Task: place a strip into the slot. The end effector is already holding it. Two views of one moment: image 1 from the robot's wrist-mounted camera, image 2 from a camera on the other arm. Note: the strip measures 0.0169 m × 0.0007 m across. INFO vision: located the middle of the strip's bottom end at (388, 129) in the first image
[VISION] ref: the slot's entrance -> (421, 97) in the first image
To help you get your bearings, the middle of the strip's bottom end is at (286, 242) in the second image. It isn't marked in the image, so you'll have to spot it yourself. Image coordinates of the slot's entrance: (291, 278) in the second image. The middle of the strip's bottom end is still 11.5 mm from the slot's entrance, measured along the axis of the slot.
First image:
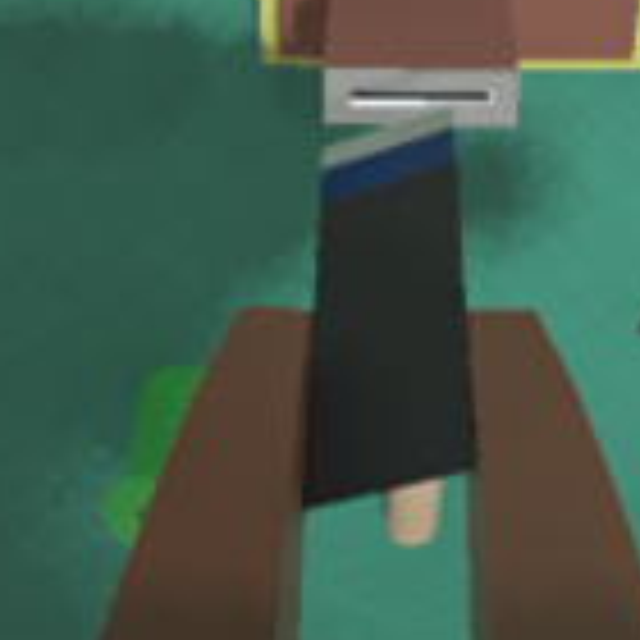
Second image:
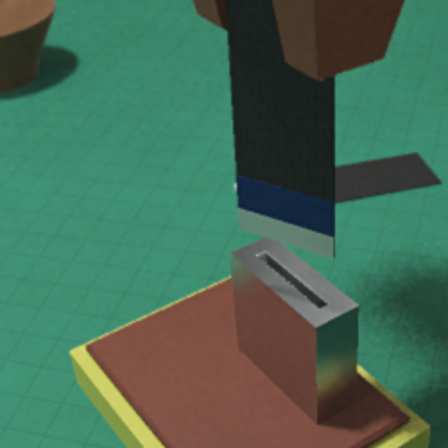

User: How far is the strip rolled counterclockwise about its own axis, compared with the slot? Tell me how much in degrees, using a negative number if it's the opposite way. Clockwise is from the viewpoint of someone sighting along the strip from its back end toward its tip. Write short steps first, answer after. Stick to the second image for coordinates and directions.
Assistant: Across its tip, its midline runs from (240, 227) to (333, 257)
Matched to the slot, that would run from (255, 218) to (318, 268)
So it's rolled about 24° counterclockwise
=> 24
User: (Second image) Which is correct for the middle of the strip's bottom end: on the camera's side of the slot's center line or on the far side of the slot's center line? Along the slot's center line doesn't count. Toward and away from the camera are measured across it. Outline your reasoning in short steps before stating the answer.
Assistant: The second image: tip at (286, 242), slot at (291, 278)
The first image: tip at (388, 129), slot at (421, 97)
Let g be the gap along the axis, d the offset away from the second image's camera, and s the offset to the right in the second image
s ≈ -0.7 mm
In the second image it looks 5.6 mm out along the axis: 0.79 g + 0.62 d = 5.6
In the first image it looks -4.0 mm across the axis (right is positive): 0.8 d - 0.6 s = -4.0
Solving: g = 11.4 mm, d = -5.5 mm
=> Camera's side
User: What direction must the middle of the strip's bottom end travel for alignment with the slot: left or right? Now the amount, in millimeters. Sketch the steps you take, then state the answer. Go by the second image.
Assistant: Tip at (286, 242), slot at (291, 278)
Gap along the axis ≈ 11.5 mm
Pushed straight in, it lands at (288, 299)
Its miss has a component of 4.1 px left
Scale that way ≈ 6.04 px/mm
Offset = 4.1 / 6.04 = 0.7 mm
=> Right, 0.7 mm
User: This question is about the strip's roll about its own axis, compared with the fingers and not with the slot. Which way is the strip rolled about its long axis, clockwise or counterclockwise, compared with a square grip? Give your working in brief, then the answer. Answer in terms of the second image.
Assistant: Across its tip, its midline runs from (240, 227) to (333, 257)
Square in the fingers, that would run from (255, 218) to (318, 268)
So it's rolled about 24° counterclockwise
=> Counterclockwise
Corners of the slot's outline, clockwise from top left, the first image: (352, 91), (490, 93), (489, 103), (352, 102)
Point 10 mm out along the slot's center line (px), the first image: (422, 145)
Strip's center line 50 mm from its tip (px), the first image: (384, 464)
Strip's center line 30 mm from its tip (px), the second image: (280, 65)
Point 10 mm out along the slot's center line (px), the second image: (290, 229)
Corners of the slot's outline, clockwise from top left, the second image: (257, 255), (265, 251), (328, 303), (319, 307)
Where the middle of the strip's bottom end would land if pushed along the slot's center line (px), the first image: (389, 74)
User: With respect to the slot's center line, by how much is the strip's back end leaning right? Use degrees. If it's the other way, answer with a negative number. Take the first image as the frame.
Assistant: 0
